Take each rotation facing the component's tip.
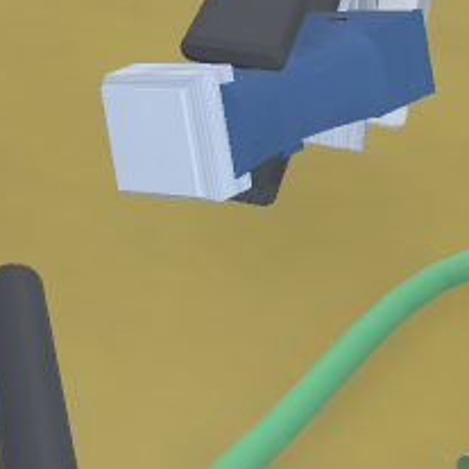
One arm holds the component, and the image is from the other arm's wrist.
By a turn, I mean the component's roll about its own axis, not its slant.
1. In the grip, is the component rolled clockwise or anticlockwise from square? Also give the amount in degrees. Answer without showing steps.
anticlockwise, 18 deg
